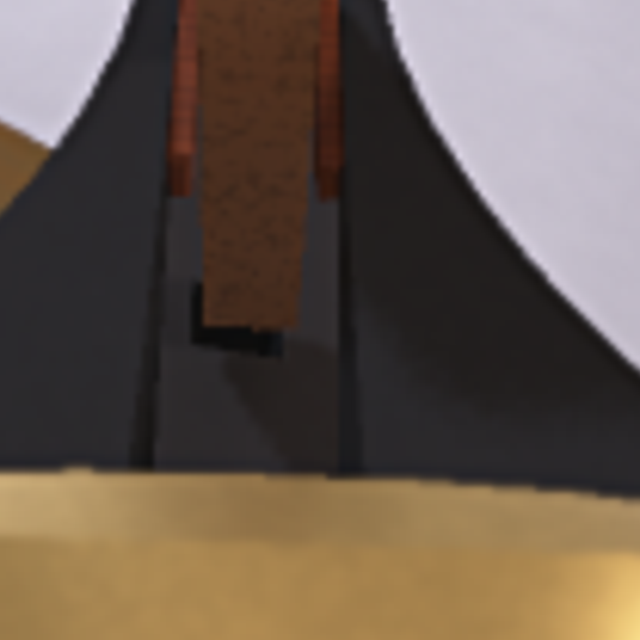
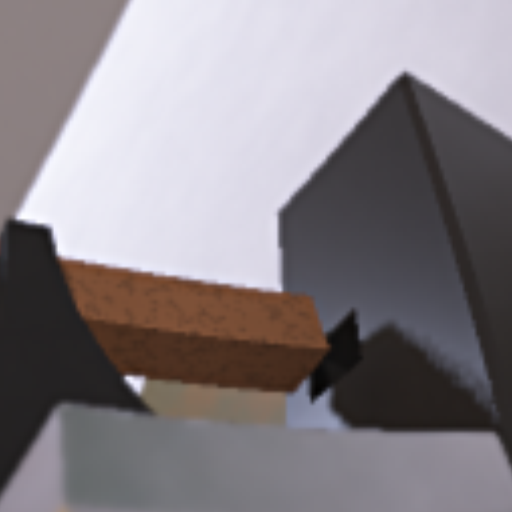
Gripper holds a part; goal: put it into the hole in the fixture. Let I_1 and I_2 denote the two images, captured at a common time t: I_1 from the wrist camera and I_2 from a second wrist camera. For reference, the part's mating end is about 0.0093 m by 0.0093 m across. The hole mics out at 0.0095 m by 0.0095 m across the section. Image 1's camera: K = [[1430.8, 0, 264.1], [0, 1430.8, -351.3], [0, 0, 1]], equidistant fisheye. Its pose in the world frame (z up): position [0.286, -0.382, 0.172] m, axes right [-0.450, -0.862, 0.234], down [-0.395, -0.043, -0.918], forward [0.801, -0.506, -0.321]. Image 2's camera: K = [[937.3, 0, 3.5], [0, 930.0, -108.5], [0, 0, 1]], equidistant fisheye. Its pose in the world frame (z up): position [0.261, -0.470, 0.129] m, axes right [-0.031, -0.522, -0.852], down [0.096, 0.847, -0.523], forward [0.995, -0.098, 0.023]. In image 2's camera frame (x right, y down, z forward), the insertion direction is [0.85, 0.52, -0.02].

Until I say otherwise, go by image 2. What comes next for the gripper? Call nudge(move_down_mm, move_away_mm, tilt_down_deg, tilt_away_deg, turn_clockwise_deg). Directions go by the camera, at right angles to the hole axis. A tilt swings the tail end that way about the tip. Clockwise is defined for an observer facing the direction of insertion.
nudge(-0.4, 0.7, -18, 3, 0)
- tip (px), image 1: (251, 289)
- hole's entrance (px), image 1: (239, 317)
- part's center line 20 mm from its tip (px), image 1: (254, 175)
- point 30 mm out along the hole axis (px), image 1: (312, 101)
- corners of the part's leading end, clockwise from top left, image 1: (207, 250), (297, 253), (297, 328), (203, 326)
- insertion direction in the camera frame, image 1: [-0.23, 0.92, 0.32]
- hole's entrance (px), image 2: (333, 355)
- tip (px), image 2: (303, 344)
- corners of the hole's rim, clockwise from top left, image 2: (308, 351), (354, 310), (360, 360), (311, 401)
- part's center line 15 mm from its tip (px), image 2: (197, 332)
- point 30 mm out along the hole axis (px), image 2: (144, 259)
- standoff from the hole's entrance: 5.3 mm
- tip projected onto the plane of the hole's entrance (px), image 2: (333, 359)
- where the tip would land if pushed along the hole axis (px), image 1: (239, 323)
